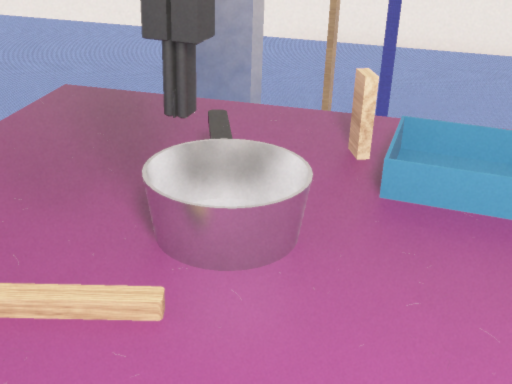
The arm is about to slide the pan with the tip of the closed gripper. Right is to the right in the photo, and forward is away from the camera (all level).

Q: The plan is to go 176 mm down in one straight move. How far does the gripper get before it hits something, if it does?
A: About 156 mm
